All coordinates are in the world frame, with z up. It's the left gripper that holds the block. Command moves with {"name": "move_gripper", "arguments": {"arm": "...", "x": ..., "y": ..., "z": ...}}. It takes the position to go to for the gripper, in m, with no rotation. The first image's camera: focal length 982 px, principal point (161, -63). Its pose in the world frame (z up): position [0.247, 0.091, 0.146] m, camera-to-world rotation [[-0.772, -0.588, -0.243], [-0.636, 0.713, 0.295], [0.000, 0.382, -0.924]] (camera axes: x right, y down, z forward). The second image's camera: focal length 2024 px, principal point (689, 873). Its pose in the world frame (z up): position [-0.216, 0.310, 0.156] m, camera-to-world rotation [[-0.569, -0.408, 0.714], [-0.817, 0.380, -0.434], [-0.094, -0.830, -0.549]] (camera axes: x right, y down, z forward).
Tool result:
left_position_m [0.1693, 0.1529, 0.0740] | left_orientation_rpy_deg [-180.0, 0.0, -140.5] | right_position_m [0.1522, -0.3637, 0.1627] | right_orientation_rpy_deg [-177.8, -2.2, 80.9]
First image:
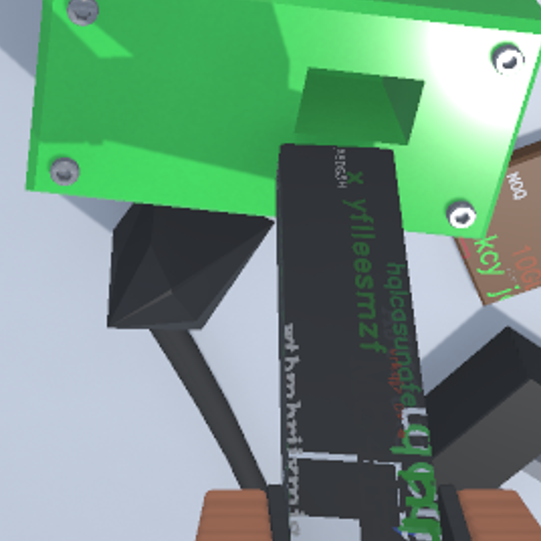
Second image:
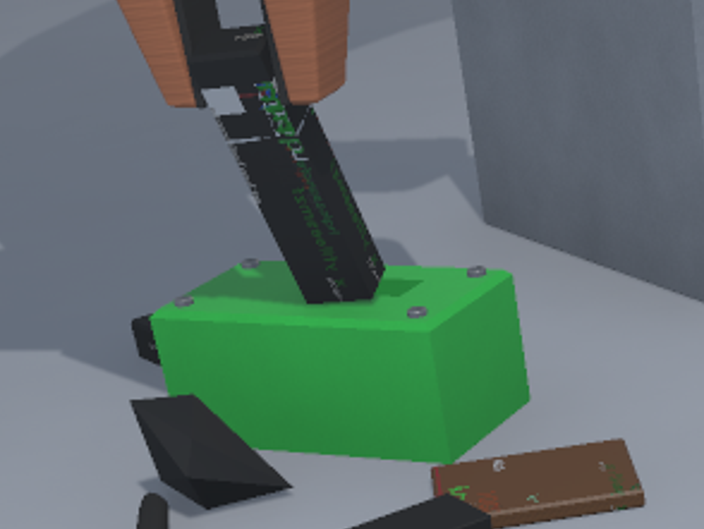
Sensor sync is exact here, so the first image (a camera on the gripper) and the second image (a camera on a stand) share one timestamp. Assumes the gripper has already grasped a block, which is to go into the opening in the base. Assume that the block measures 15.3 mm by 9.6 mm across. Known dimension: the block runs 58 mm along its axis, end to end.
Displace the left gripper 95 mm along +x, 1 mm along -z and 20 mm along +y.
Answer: {"name": "move_gripper", "arguments": {"arm": "left", "x": 0.2643, "y": 0.1729, "z": 0.0730}}
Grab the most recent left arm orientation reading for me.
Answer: [-180.0, 0.0, -140.5]
